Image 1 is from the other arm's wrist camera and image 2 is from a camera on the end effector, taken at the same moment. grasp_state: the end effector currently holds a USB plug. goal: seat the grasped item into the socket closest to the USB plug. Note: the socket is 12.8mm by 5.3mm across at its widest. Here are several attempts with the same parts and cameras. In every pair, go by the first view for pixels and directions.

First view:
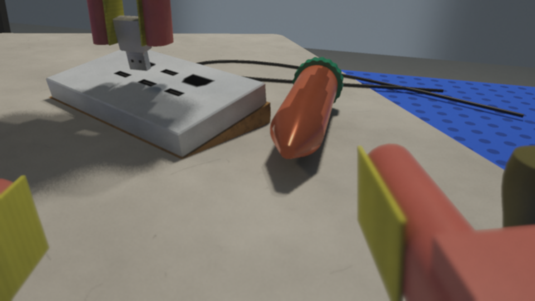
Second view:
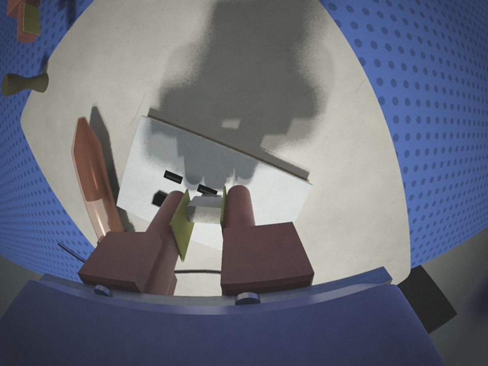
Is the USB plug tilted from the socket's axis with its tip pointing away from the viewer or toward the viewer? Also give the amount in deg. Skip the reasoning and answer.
0 degrees

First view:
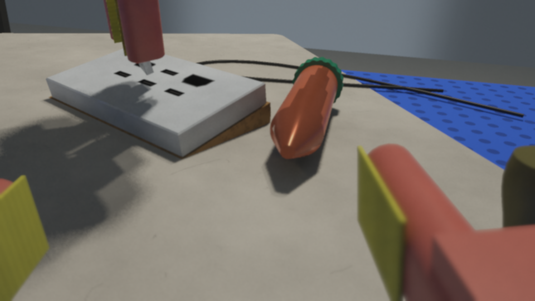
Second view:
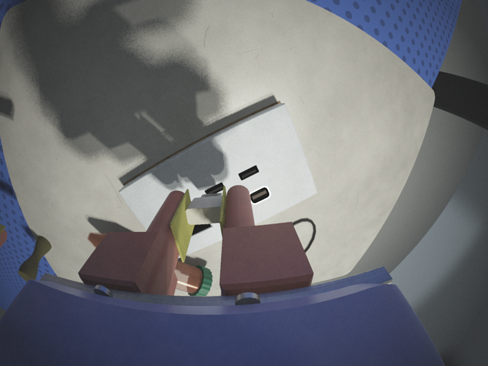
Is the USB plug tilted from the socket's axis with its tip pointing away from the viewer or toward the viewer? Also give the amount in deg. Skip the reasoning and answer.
7 degrees away

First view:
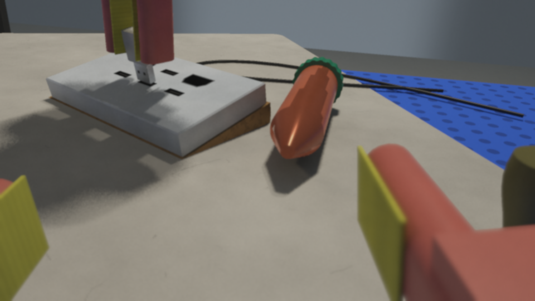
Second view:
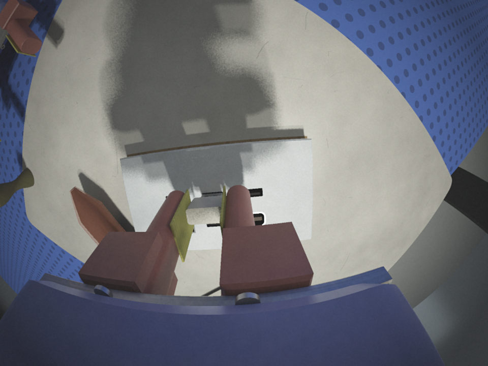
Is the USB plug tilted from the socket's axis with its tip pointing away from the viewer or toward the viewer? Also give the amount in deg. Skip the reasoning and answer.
0 degrees

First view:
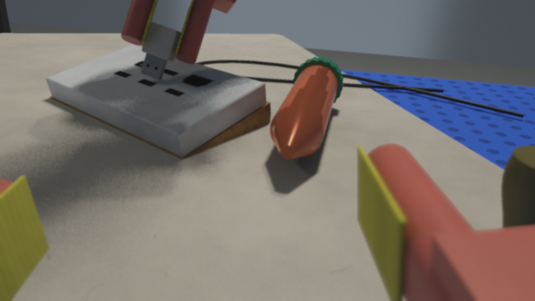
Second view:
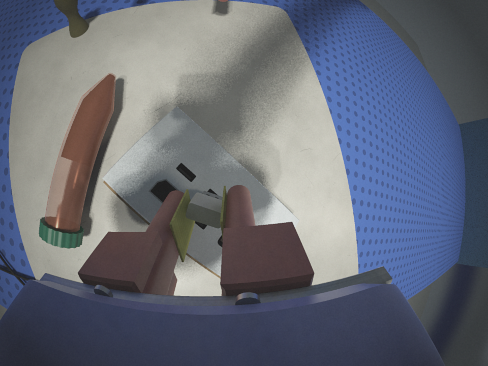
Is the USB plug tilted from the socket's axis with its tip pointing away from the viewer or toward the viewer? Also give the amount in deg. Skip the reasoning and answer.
18 degrees toward
